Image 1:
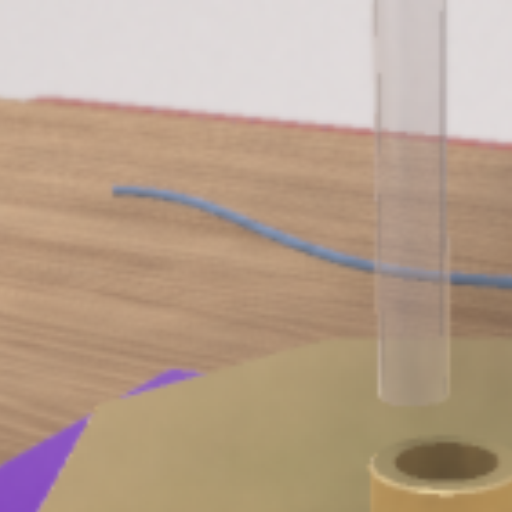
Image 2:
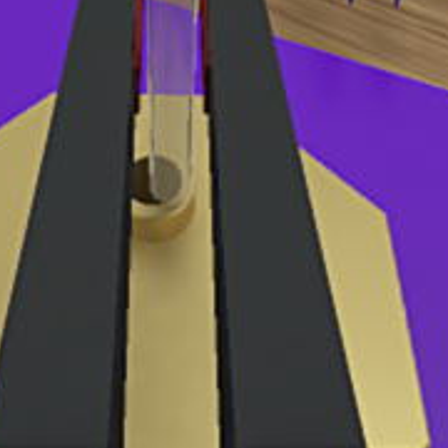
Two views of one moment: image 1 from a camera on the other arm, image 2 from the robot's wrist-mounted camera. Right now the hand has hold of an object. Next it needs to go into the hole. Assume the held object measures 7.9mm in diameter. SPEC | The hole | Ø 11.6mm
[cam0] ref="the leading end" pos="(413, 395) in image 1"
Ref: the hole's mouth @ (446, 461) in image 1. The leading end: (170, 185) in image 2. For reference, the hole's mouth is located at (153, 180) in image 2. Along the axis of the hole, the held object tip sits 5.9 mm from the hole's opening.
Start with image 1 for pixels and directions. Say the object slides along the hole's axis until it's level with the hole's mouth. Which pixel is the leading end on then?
(413, 444)
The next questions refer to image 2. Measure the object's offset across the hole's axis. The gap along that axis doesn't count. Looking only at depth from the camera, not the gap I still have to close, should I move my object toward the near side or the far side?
Toward the far side.
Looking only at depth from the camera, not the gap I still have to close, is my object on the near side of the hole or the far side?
It's on the near side.
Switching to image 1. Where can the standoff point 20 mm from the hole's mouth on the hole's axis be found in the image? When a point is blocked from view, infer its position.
(446, 284)
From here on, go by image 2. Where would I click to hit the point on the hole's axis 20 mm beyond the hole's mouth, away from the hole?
(152, 113)
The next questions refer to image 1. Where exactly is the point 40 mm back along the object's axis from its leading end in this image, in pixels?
(409, 32)
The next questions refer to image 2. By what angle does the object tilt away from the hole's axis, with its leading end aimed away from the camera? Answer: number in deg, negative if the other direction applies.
+0.6
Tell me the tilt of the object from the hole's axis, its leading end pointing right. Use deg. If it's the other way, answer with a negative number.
-0.1
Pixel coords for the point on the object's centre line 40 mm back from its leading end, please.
(171, 38)
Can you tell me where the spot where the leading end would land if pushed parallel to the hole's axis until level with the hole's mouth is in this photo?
(170, 204)
